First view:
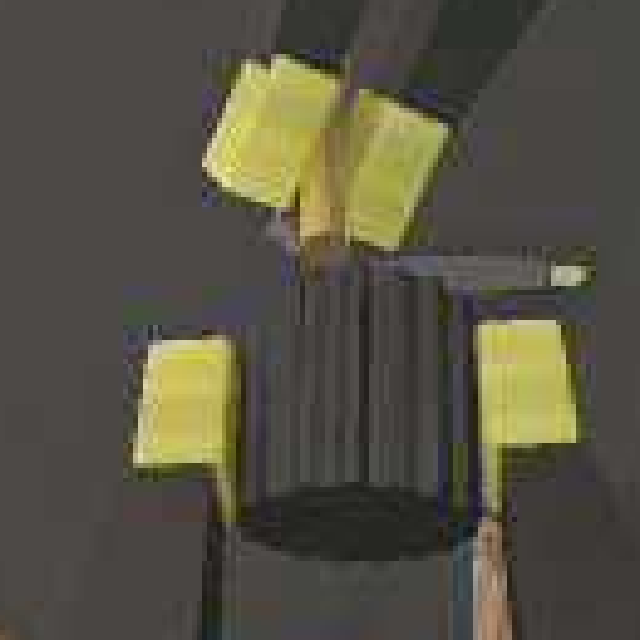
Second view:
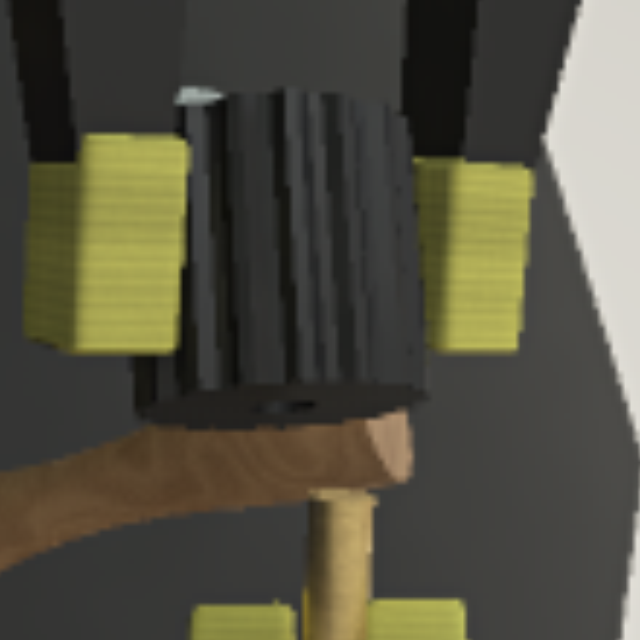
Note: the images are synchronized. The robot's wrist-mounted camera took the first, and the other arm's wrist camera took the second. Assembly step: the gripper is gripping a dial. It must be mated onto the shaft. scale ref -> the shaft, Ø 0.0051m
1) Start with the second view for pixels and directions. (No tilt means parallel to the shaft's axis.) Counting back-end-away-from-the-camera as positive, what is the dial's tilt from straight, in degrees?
16 degrees
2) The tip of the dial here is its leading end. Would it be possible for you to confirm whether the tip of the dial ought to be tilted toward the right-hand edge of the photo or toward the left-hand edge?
It ought to be tilted toward the left-hand edge.
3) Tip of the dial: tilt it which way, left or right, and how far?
7° to the left
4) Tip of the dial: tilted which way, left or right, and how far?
7° to the right
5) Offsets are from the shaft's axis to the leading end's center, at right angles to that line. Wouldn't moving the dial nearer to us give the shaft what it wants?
Yes
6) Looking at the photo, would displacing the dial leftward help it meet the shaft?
No
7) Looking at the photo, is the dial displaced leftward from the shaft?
Yes
